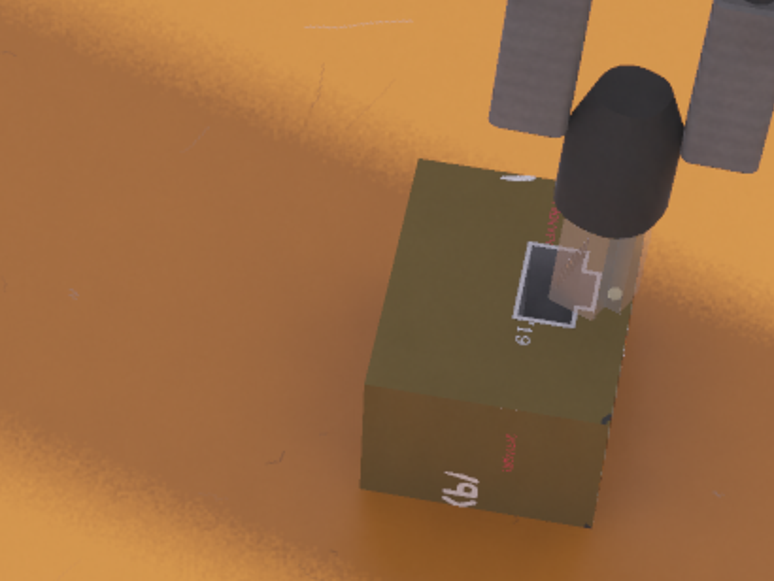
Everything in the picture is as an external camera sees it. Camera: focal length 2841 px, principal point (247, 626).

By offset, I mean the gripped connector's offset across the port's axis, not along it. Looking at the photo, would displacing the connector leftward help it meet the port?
Yes
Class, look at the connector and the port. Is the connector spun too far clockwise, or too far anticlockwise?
clockwise
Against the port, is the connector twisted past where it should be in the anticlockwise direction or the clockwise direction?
clockwise
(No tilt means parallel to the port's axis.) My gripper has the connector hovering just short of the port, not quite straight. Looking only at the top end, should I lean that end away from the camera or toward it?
Toward the camera.
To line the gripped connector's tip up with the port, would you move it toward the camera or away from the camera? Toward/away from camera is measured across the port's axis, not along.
away
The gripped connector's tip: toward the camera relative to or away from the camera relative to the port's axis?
toward
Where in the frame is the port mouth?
(551, 284)
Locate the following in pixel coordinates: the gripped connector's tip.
(591, 286)
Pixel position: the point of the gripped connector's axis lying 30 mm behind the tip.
(629, 110)
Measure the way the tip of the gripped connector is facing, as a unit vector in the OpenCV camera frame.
[-0.06, 0.63, 0.78]
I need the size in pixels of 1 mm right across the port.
7.5
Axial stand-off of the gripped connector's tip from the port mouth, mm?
7.8 mm
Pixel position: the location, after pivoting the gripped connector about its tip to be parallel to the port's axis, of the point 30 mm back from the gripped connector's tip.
(615, 133)
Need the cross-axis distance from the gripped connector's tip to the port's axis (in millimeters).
7.8 mm
